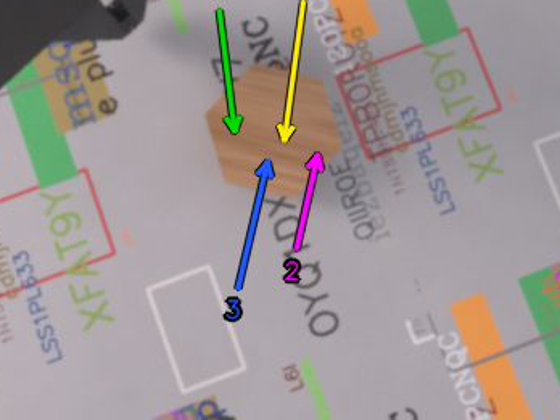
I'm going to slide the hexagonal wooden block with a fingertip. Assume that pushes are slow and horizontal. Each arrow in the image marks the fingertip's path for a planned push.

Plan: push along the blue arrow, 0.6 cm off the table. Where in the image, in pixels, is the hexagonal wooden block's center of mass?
(273, 131)

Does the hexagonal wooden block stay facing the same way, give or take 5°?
Yes
